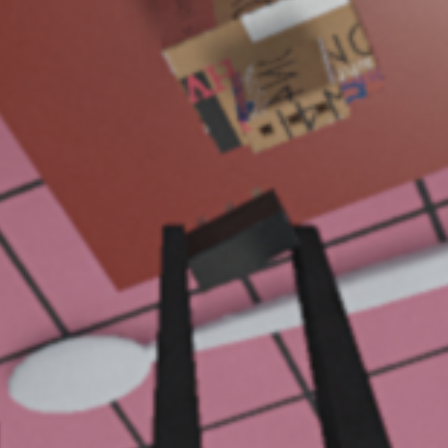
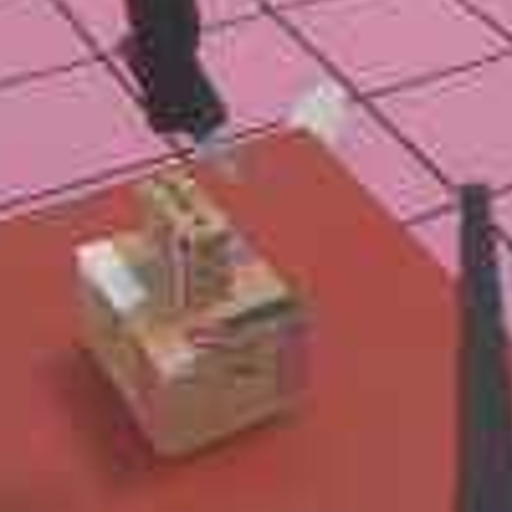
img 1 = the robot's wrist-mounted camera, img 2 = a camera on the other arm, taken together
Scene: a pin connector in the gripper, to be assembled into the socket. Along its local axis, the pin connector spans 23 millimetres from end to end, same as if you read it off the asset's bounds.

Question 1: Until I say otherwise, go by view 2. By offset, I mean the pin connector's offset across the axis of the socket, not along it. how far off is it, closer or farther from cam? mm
closer, 12.4 mm
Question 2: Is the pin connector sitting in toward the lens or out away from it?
in
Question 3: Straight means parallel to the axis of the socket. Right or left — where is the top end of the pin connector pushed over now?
It is pushed over to the left.
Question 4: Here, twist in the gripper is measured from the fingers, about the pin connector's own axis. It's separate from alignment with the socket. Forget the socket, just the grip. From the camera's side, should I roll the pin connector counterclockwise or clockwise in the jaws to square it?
clockwise
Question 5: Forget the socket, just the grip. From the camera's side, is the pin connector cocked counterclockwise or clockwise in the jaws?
counterclockwise
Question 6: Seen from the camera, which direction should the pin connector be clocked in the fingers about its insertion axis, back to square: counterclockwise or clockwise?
clockwise
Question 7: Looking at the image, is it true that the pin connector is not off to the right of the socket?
No
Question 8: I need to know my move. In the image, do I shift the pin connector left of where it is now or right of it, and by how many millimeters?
Left of it, 5.5 mm
